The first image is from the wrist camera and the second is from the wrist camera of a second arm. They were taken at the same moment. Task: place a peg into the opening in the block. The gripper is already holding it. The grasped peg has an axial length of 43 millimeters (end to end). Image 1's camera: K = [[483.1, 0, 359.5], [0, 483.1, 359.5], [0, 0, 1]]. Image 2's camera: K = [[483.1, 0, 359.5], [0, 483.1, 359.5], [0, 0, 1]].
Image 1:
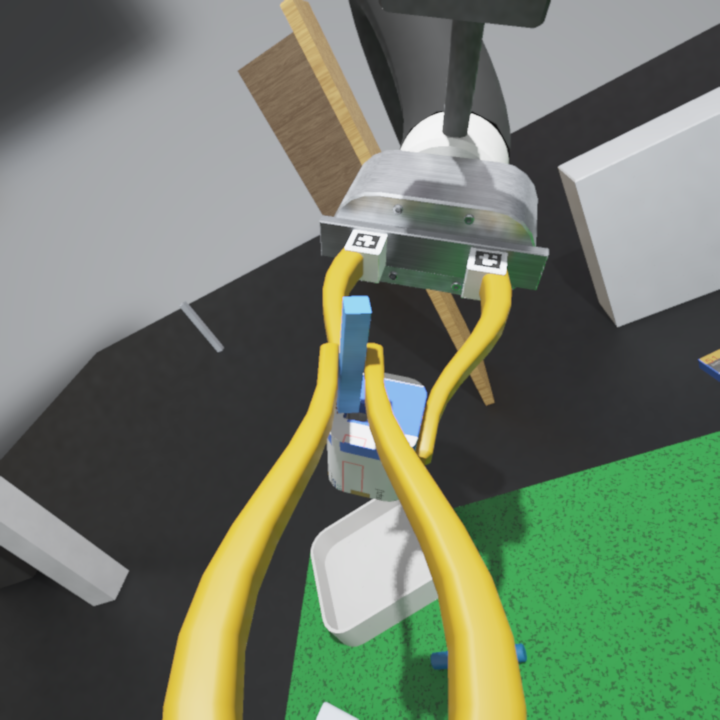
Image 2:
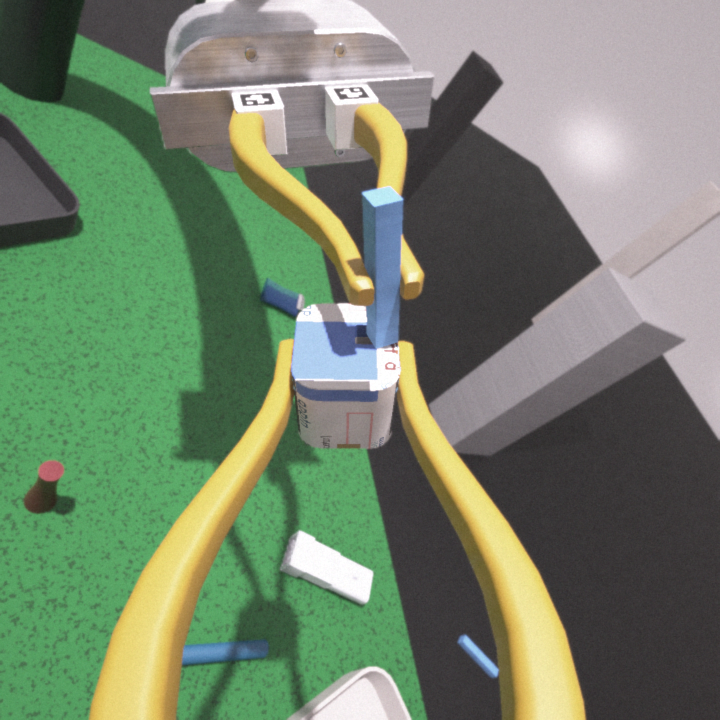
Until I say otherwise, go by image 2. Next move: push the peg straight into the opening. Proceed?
Not yet. Swing the peg's tail end 4° right, pivoting on its tip. Twist it 22° clockwise, as seen from its tail end. Shift the peg 4.0 mm left and 1.3 mm farther from the camera. Then guide it straight in.
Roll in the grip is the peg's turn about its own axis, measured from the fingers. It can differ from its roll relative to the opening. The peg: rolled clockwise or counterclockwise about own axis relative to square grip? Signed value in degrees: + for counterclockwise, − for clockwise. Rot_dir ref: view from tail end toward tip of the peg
7
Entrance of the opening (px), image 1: (357, 411)
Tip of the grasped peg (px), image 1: (347, 404)
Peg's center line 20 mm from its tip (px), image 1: (351, 363)
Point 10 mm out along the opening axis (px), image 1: (357, 391)
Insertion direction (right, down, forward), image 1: [-0.02, 0.73, 0.69]
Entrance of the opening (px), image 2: (368, 334)
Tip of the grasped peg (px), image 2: (382, 337)
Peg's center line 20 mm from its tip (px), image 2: (382, 281)
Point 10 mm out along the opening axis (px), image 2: (370, 308)
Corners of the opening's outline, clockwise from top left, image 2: (355, 324), (382, 325), (383, 344), (355, 344)
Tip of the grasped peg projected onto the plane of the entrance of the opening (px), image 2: (382, 338)
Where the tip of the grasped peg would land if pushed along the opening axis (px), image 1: (347, 405)
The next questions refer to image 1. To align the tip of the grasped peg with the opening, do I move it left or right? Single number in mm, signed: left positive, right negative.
-3.3
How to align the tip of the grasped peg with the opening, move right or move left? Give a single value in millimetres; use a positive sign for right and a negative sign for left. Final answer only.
3.3
